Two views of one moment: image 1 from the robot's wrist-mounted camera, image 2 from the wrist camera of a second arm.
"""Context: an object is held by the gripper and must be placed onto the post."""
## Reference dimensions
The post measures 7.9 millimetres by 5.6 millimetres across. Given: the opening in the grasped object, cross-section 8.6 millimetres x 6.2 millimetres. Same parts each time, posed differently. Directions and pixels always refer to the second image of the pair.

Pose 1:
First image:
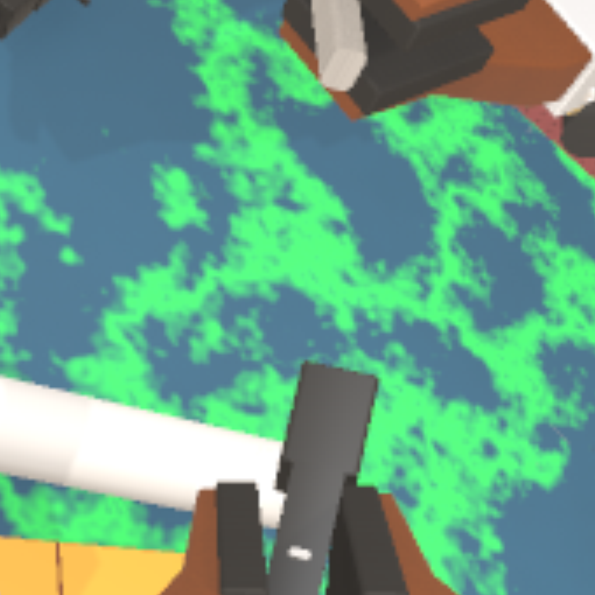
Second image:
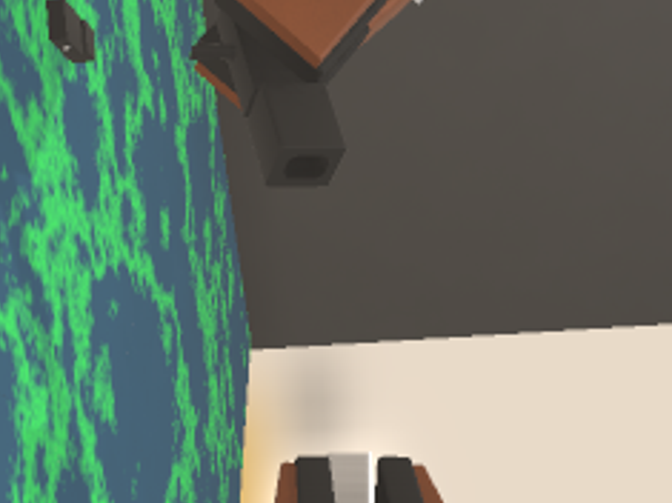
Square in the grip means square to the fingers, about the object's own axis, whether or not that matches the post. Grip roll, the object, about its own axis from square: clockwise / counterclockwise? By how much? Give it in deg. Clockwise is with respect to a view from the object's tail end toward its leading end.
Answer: counterclockwise, 1 degree
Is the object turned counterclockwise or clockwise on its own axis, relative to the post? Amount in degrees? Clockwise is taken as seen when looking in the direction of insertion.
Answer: counterclockwise, 18 degrees
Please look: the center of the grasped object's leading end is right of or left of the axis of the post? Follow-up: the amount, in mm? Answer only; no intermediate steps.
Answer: left, 7.8 mm
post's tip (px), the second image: (348, 456)

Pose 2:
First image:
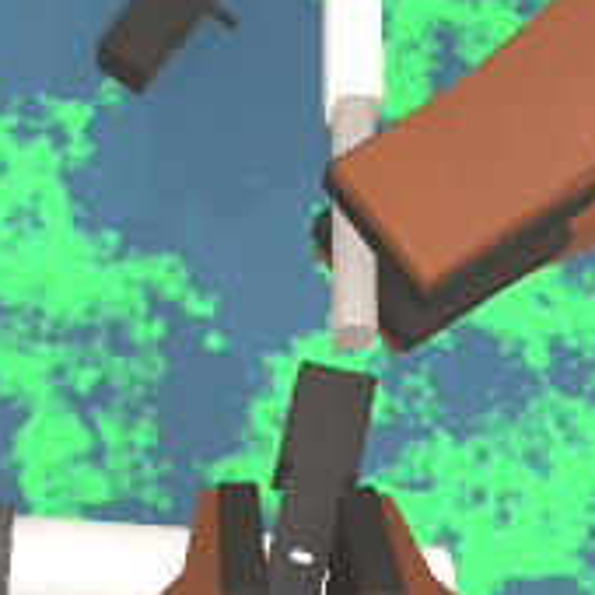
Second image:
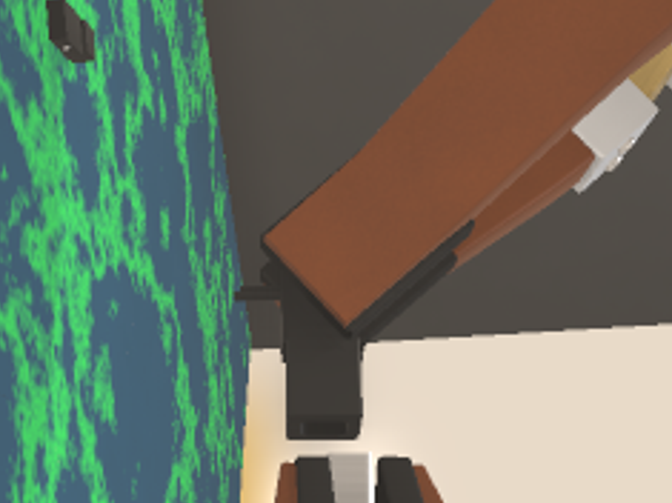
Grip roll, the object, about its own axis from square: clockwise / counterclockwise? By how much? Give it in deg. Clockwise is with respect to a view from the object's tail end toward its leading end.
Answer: clockwise, 1 degree
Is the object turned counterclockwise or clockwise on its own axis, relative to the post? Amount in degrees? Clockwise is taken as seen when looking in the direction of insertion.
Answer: clockwise, 1 degree
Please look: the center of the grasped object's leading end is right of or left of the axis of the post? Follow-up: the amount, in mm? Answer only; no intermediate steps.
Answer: left, 4.4 mm
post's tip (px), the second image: (348, 456)

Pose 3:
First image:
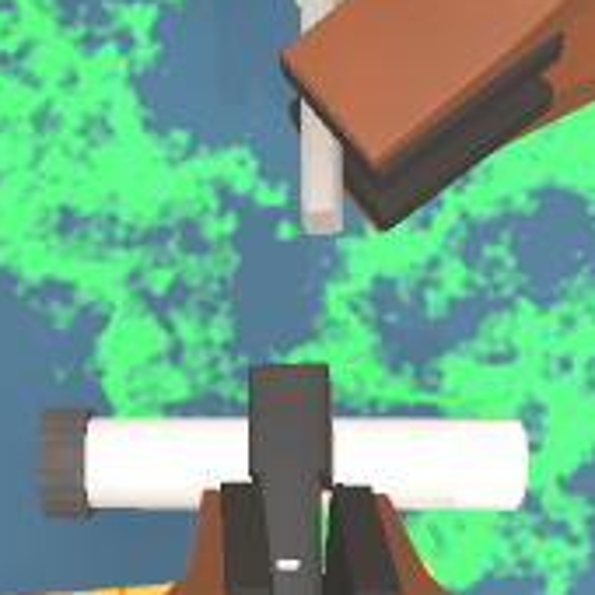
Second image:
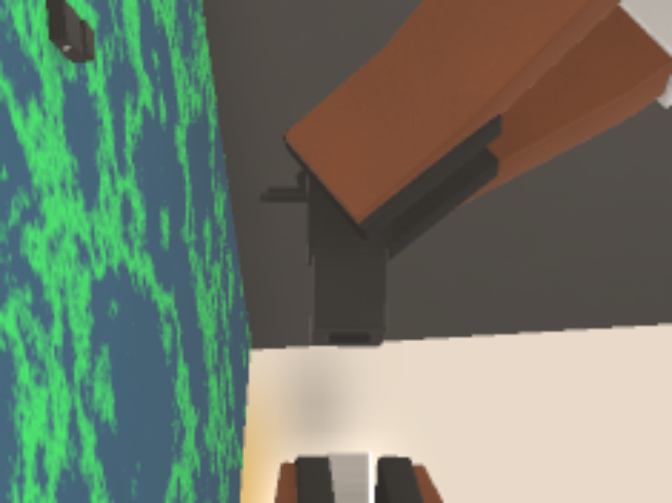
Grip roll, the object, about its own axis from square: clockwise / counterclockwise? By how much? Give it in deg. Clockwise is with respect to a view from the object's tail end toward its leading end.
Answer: counterclockwise, 10 degrees
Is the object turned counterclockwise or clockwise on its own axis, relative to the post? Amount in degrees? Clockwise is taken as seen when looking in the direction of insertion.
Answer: clockwise, 1 degree
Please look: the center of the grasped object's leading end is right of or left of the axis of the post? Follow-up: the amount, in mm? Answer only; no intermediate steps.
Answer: left, 0.1 mm
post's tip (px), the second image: (348, 456)

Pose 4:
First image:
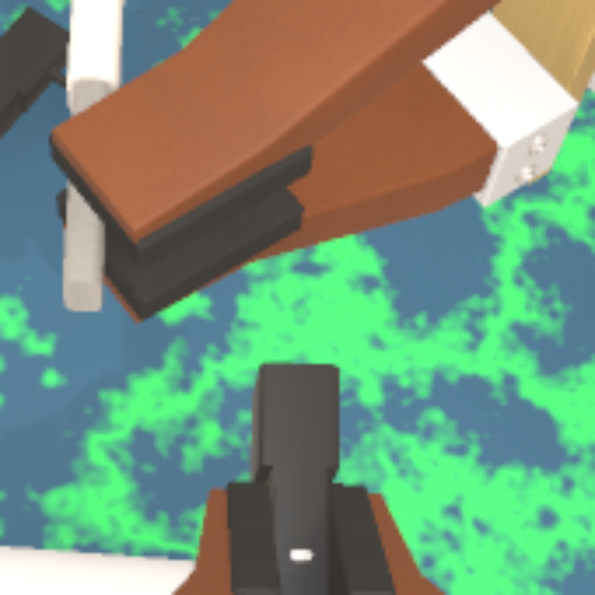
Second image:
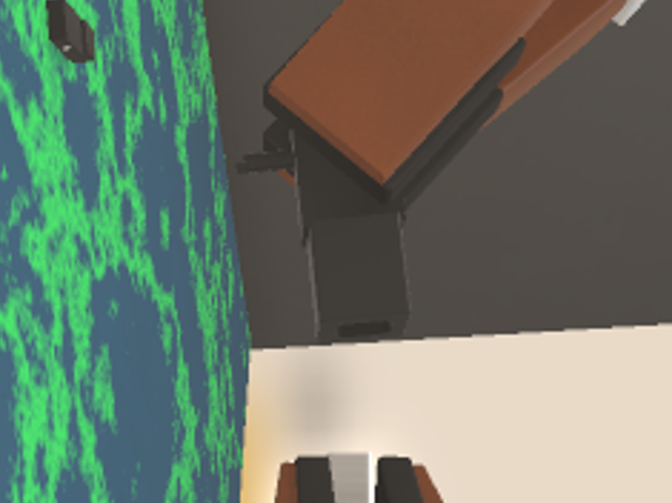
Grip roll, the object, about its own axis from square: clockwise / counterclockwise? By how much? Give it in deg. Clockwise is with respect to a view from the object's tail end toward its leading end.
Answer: clockwise, 2 degrees
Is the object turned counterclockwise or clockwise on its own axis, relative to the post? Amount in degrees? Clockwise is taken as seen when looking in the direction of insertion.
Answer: clockwise, 2 degrees
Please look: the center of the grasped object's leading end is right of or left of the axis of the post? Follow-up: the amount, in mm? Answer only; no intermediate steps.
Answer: right, 2.4 mm
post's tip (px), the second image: (348, 456)

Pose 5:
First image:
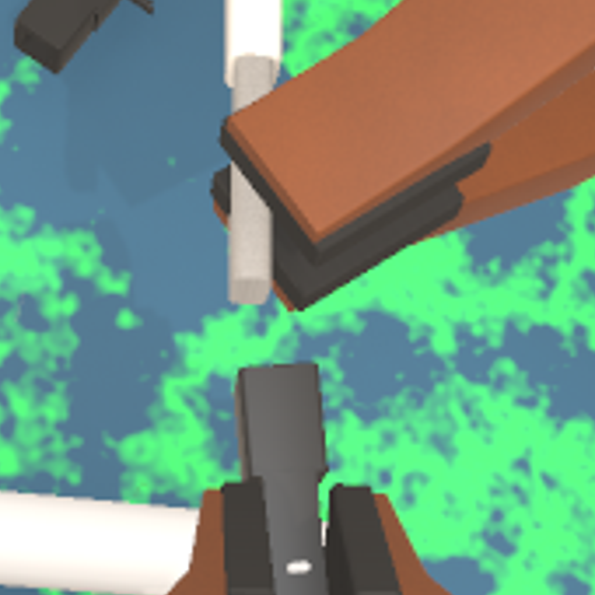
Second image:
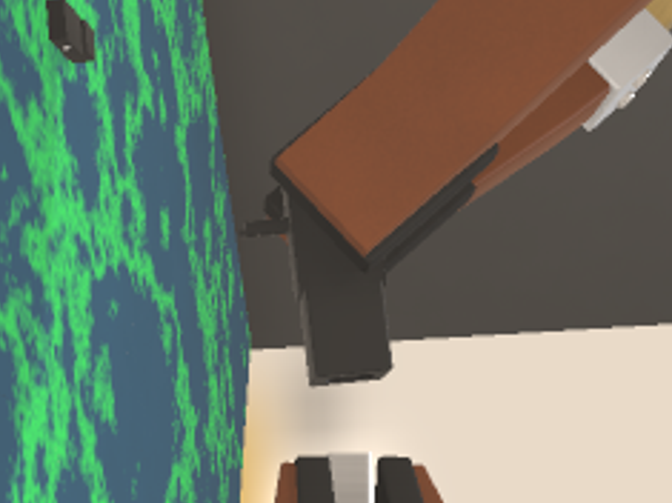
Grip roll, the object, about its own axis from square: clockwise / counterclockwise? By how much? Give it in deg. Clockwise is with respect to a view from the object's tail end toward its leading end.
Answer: 0 degrees
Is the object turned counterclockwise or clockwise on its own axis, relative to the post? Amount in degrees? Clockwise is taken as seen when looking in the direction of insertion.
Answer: counterclockwise, 3 degrees
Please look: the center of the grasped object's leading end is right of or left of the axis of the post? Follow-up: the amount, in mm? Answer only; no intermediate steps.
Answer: right, 0.3 mm
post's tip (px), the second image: (348, 456)
